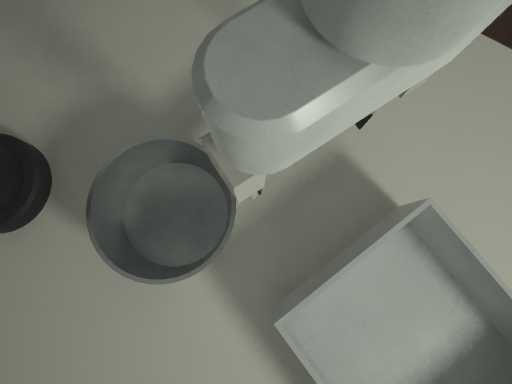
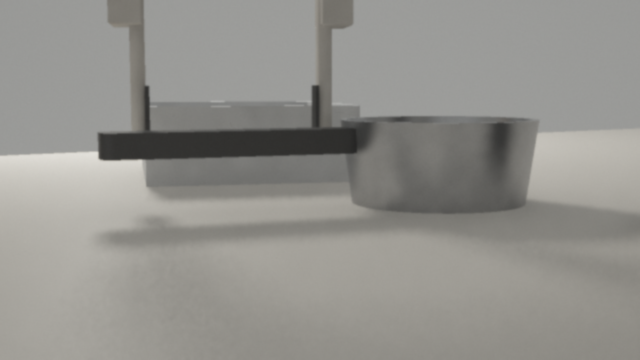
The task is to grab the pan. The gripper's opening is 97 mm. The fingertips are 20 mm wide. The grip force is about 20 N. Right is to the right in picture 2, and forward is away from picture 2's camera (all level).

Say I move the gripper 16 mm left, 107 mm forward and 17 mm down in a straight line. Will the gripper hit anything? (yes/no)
yes
